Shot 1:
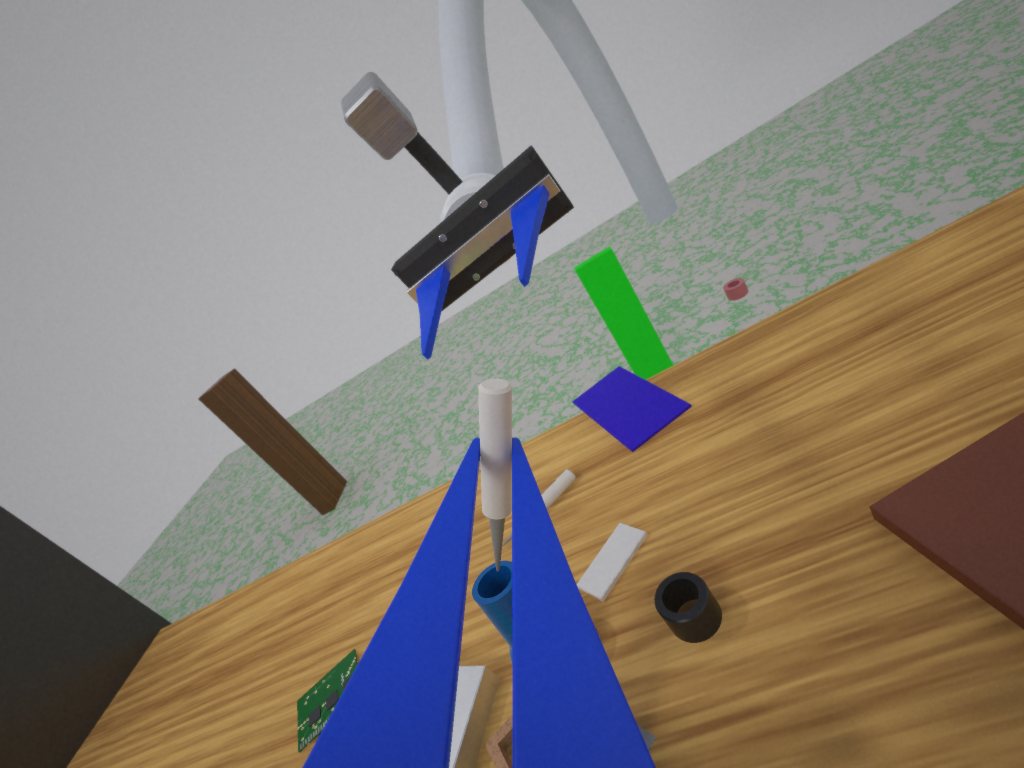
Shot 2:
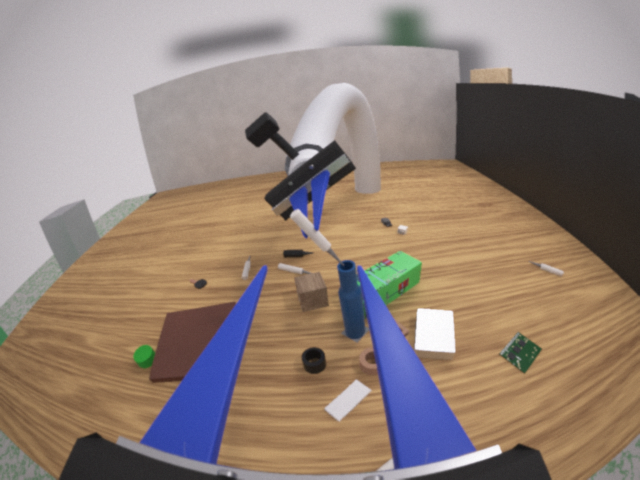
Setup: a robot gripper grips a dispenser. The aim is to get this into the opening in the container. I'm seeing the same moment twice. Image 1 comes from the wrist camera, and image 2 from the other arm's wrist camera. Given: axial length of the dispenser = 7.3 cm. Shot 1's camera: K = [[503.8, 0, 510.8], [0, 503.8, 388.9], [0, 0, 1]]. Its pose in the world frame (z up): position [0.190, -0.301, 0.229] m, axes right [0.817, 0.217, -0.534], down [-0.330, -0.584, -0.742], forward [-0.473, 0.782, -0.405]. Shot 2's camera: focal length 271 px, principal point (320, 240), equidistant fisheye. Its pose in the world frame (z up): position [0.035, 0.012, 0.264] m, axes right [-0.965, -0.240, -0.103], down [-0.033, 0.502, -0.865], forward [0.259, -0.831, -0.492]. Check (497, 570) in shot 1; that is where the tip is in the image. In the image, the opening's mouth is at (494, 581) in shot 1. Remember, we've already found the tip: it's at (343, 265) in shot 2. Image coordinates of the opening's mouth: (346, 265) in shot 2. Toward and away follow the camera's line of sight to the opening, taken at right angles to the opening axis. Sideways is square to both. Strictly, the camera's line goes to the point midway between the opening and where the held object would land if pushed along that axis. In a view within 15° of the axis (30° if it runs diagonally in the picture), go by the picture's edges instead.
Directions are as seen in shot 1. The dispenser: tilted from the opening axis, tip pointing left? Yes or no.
Yes
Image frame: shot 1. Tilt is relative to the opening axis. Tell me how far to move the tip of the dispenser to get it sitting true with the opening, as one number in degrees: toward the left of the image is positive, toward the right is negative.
-24.3°
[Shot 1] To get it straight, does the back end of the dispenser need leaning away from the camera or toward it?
Away from the camera
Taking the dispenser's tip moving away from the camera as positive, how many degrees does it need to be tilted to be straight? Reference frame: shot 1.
-15.1°
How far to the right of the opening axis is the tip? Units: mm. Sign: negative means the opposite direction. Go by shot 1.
+3.3
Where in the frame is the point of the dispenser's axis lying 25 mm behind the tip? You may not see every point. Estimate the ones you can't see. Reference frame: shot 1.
(497, 514)
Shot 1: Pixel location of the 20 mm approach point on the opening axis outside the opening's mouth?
(466, 542)
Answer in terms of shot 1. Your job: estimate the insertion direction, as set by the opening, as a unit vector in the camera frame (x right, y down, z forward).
[0.47, 0.80, 0.36]
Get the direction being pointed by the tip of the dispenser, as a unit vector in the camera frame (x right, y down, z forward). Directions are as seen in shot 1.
[0.00, 0.90, 0.43]
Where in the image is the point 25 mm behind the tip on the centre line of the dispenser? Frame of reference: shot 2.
(327, 248)
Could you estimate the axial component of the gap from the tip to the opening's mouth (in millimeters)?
2.7
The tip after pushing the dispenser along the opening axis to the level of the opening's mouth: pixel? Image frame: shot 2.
(343, 267)
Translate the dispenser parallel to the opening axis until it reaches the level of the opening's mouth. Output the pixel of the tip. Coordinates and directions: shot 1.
(501, 575)
